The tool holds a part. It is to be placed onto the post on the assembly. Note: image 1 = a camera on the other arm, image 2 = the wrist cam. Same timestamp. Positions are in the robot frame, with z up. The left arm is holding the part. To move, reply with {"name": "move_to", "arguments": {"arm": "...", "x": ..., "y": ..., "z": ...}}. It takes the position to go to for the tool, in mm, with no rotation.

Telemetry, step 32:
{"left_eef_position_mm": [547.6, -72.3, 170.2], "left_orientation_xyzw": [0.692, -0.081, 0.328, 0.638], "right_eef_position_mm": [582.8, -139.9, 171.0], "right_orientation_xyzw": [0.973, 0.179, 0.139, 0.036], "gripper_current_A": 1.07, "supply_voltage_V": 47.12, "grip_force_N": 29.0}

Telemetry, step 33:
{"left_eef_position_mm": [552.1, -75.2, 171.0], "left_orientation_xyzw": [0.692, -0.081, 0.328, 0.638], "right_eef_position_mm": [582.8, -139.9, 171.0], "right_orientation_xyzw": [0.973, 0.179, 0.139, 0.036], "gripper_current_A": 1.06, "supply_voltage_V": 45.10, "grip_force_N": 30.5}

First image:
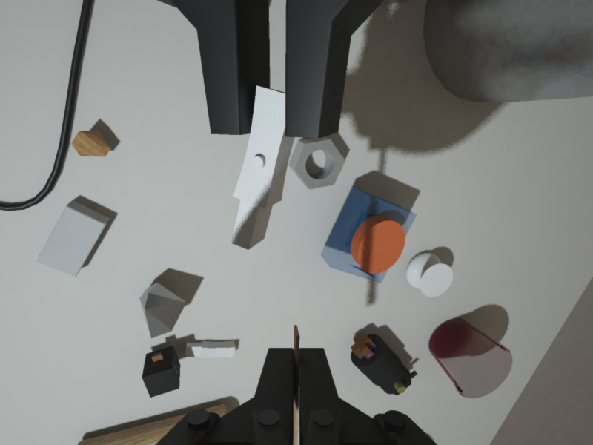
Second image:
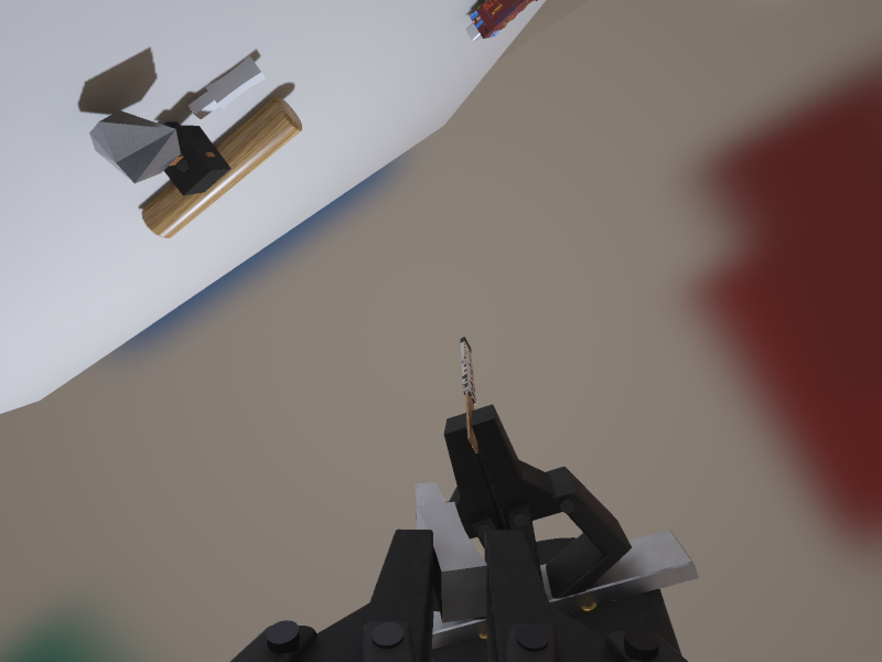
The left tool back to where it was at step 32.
{"name": "move_to", "arguments": {"arm": "left", "x": 547.6, "y": -72.3, "z": 170.2}}
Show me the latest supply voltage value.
45.10 V
